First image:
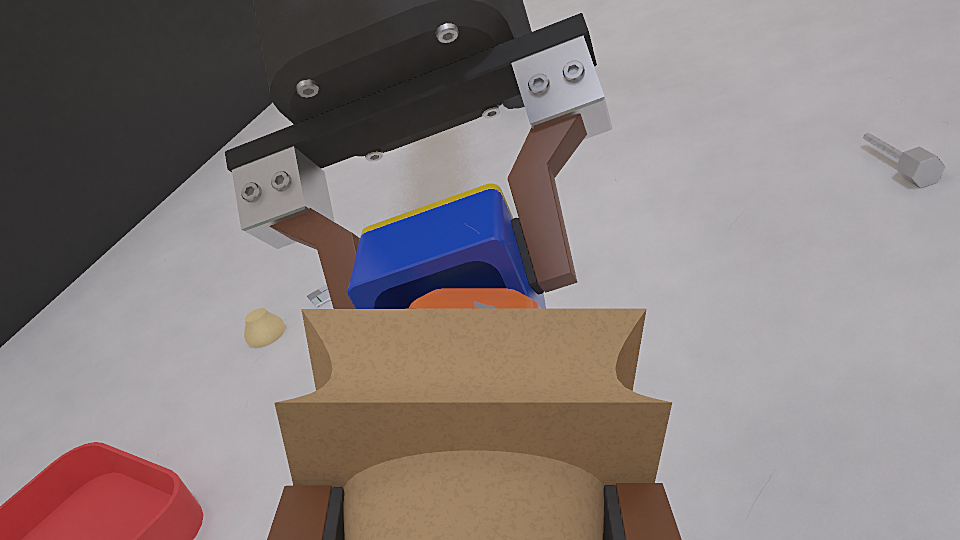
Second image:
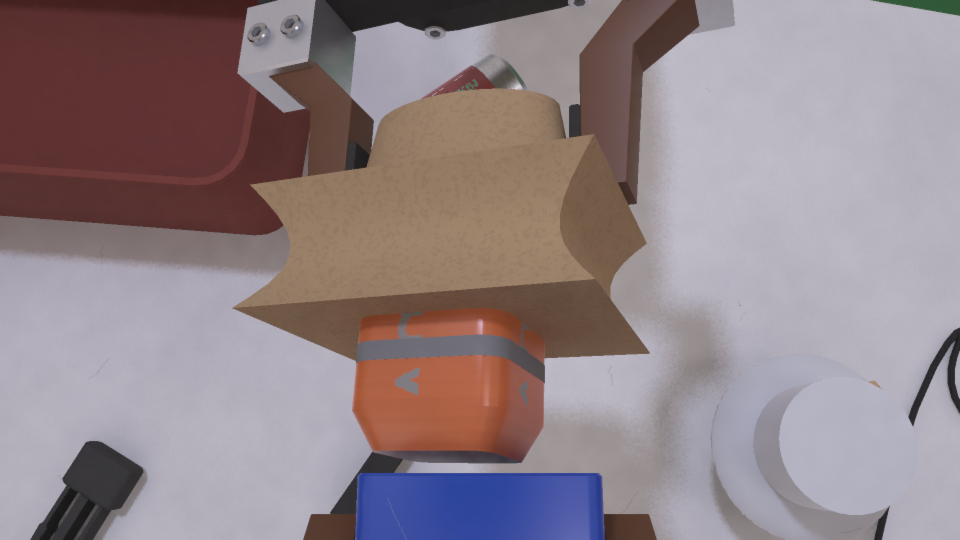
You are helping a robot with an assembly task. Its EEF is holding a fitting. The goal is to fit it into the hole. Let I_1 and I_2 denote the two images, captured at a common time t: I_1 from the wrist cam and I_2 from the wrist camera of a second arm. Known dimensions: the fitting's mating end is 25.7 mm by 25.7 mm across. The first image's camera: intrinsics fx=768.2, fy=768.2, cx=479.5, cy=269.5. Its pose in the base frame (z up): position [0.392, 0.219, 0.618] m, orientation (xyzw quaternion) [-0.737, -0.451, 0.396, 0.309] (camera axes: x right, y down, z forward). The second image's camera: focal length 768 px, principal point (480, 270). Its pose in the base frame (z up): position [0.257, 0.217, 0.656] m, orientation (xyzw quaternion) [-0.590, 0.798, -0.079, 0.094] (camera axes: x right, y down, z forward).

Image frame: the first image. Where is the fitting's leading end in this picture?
(474, 326)

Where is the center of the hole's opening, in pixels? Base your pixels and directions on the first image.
(453, 326)

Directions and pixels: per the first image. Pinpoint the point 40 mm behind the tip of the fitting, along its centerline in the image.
(474, 488)

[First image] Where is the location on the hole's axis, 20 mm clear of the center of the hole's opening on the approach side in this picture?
(451, 390)

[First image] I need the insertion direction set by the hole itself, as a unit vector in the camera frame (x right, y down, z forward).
[-0.01, -0.54, 0.84]

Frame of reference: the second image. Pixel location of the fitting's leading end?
(449, 457)

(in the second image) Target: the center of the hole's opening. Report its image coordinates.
(480, 473)

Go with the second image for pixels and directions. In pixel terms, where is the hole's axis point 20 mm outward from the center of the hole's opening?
(480, 347)

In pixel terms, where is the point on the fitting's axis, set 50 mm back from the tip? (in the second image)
(463, 172)

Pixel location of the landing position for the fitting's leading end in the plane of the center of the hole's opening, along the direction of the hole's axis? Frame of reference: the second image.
(449, 473)

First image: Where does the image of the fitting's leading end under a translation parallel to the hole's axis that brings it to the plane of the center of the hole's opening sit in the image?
(474, 319)

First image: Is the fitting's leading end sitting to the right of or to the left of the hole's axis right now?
Right

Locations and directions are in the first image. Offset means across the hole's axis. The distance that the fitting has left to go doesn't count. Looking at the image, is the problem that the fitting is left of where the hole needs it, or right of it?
It's right of it.

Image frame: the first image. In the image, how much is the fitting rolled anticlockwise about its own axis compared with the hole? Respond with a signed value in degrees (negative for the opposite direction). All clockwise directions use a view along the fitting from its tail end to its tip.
-21

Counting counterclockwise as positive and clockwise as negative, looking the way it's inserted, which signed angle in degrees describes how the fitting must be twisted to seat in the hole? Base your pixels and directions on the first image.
21°

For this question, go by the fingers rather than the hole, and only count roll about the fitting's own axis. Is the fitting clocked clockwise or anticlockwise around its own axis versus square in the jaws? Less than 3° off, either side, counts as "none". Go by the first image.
none

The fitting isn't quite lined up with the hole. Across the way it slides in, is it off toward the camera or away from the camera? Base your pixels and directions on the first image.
toward

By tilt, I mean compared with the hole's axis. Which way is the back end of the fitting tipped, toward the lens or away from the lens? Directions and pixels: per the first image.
Away from the lens

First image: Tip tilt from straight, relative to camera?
5° toward the camera.

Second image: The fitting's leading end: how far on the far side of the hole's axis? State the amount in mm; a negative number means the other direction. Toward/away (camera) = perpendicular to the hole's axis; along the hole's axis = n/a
-0.1
